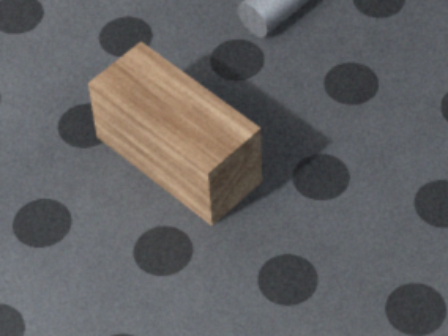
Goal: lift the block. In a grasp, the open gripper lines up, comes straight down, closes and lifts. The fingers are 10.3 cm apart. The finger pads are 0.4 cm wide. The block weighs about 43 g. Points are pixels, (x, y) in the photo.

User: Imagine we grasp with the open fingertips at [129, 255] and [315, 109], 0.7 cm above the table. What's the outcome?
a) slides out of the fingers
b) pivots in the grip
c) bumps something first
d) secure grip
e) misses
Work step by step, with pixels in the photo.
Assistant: Way in: clear.
The fingers overlap it by 2.9 cm from their tips.
Width at the pads: 2.9 cm
Once gripped, the pads press on it about 5° from head-on.
Weight: about 43 g
Center of mass: [176, 132], 2.5 cm horizontally from the middle of where it's gripped
The pads can hold that.
Answer: d
